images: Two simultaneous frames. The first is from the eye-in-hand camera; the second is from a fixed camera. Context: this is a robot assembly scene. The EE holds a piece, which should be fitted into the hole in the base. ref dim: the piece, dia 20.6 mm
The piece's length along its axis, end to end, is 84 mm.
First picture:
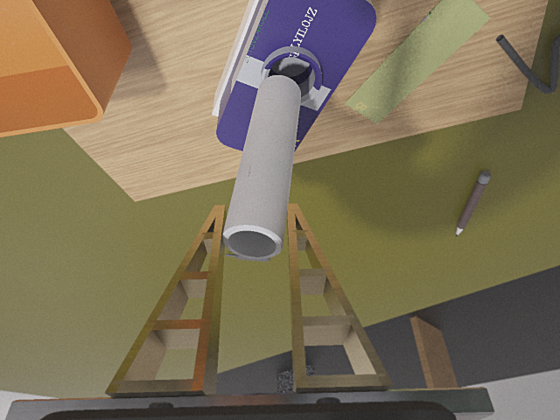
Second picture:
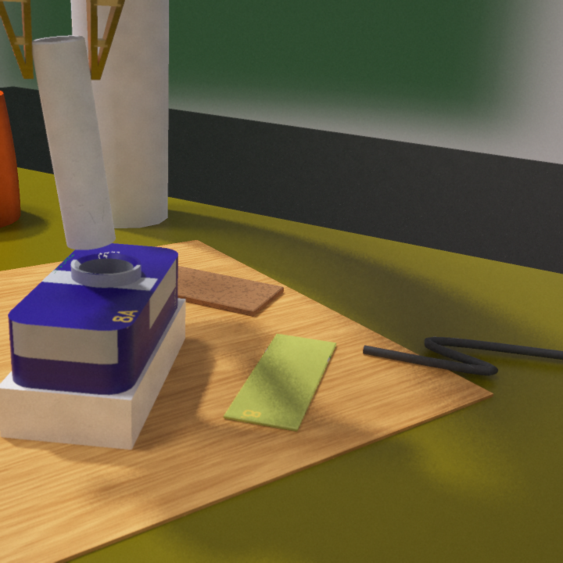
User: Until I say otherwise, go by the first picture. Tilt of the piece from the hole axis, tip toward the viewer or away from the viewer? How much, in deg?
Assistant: 0 deg
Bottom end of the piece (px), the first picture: (279, 94)
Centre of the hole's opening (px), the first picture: (291, 81)
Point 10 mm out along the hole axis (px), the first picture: (292, 93)
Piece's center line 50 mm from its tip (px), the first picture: (265, 171)
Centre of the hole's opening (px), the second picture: (106, 263)
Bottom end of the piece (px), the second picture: (91, 241)
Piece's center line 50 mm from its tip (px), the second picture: (71, 125)
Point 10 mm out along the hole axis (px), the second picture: (105, 241)
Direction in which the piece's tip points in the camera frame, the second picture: [0.06, 0.92, 0.40]
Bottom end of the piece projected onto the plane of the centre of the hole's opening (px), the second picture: (92, 264)
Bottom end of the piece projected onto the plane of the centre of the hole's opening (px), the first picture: (278, 82)
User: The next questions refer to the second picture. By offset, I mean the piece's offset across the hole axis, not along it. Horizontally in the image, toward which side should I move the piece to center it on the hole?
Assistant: The right.
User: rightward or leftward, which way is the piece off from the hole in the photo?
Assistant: leftward
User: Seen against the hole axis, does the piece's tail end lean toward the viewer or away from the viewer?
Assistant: Toward
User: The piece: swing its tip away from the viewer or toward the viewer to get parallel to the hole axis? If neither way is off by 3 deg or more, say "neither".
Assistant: neither
